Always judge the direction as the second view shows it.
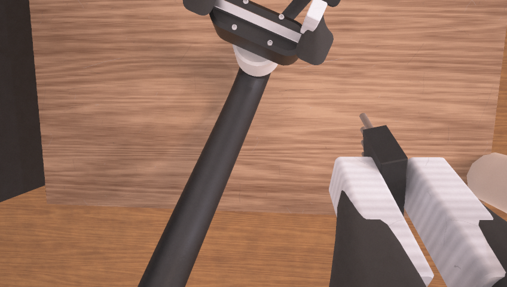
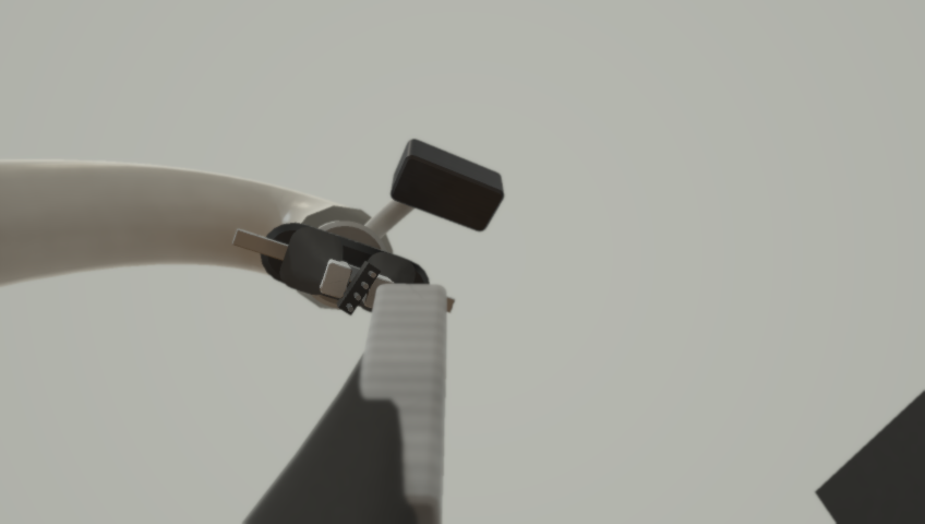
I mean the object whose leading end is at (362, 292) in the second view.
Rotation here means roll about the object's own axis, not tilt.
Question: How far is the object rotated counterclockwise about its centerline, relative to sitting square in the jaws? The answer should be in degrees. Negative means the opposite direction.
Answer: -15
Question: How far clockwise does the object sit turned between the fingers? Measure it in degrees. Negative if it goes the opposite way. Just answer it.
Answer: 15
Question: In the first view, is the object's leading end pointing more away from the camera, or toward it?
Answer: Away
